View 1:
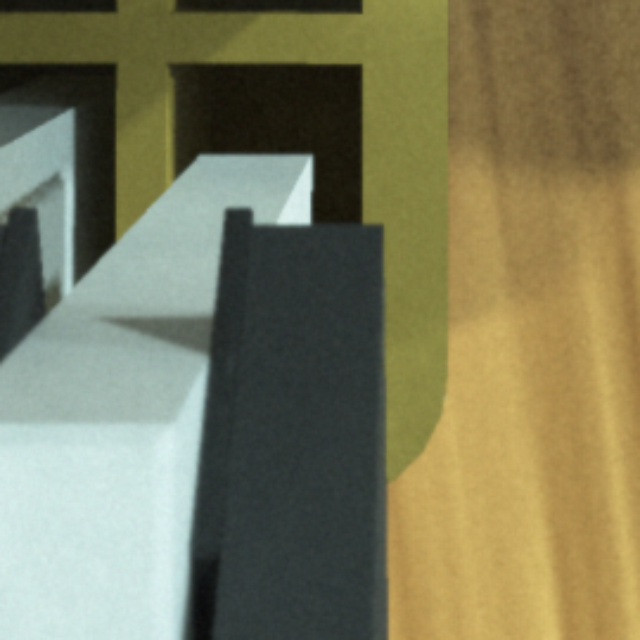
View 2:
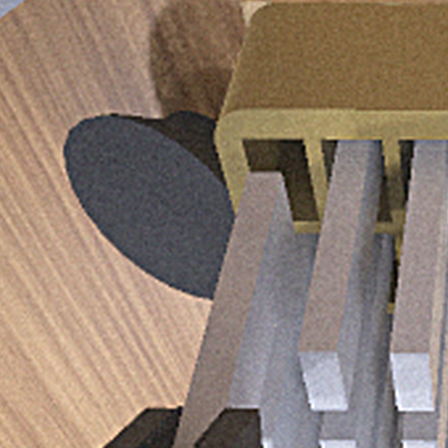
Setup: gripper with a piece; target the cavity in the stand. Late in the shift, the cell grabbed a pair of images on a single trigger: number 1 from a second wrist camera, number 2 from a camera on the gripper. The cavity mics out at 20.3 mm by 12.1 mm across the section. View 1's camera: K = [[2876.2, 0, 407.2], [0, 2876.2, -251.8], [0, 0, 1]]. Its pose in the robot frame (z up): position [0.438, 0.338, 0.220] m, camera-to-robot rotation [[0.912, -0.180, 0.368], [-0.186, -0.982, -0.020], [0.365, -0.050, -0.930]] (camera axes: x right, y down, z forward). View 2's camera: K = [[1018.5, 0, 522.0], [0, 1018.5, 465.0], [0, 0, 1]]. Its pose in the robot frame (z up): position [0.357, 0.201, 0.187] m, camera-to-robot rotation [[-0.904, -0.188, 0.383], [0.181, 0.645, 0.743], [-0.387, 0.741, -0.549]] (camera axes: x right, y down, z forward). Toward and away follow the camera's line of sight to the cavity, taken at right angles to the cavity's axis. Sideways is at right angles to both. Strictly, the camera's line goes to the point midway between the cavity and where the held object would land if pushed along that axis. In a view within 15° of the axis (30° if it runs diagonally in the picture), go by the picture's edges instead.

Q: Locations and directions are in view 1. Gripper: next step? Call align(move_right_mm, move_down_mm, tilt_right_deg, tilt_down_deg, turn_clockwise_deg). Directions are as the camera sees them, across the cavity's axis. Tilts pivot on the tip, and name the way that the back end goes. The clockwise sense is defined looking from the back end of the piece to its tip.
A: align(-0.1, -2.0, 0, 0, 0)
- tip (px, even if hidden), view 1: (256, 281)
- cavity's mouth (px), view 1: (263, 229)
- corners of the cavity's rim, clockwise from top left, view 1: (166, 63), (362, 63), (362, 397), (164, 397)
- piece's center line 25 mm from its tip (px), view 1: (224, 346)
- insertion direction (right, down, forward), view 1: [0.01, 0.05, 1.00]
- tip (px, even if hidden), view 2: (272, 202)
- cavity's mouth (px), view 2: (282, 181)
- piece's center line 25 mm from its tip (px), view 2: (250, 293)
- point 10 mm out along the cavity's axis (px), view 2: (274, 214)
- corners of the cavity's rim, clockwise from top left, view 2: (241, 138), (303, 138), (320, 221), (262, 221)
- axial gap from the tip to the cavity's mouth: 8.9 mm
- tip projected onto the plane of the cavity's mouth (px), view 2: (279, 173)
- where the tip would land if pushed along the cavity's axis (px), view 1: (265, 262)

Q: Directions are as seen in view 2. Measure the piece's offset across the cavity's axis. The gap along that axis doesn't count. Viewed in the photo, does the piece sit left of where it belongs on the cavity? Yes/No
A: Yes
